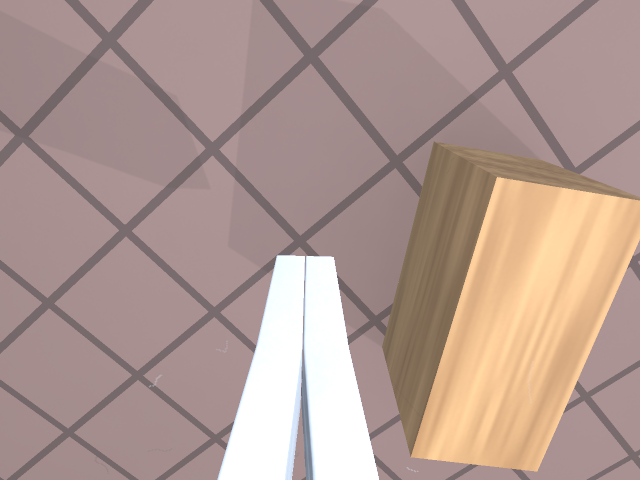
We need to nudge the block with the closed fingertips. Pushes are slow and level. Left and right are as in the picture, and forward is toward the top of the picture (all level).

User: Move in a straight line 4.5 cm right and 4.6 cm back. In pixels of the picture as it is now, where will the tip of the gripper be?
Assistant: [469, 438]

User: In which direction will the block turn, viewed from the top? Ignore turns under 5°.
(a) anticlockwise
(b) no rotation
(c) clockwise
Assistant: a
